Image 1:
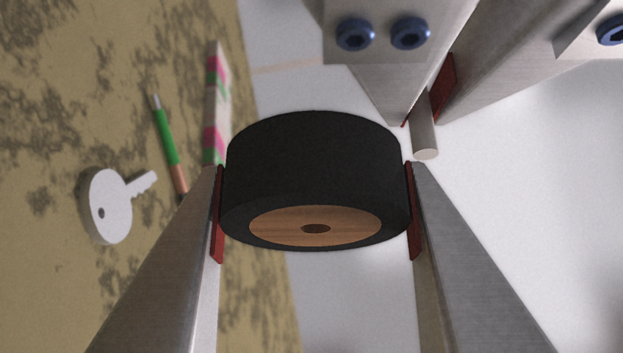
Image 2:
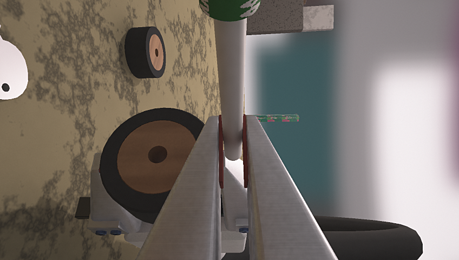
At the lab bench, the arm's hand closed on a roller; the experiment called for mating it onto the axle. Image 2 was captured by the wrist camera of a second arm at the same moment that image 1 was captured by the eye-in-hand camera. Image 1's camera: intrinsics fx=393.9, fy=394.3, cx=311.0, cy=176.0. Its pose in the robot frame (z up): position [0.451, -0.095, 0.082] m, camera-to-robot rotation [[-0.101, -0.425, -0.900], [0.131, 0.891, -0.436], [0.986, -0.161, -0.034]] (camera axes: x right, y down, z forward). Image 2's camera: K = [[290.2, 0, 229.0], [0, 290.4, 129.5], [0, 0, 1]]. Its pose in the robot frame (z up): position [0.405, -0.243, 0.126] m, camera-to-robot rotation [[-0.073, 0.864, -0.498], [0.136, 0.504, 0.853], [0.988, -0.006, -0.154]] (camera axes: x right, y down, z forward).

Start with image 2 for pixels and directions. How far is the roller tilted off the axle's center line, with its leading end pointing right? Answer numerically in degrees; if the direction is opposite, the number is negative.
0
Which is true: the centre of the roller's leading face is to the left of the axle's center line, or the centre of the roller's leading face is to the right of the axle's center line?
left
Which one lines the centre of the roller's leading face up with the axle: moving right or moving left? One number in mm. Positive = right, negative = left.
+28.3
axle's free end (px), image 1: [425, 154]
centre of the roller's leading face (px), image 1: [313, 157]
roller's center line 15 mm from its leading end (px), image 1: [314, 211]
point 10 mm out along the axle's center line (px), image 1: [431, 189]
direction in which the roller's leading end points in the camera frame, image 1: [-0.02, -0.90, 0.43]
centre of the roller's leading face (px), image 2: [157, 154]
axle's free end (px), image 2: [233, 152]
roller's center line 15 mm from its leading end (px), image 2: [165, 169]
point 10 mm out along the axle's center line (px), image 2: [233, 163]
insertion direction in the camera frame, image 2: [-0.02, -0.50, -0.87]
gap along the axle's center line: 0.2 mm
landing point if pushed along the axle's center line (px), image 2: [157, 154]
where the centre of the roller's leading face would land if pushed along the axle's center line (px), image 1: [313, 157]
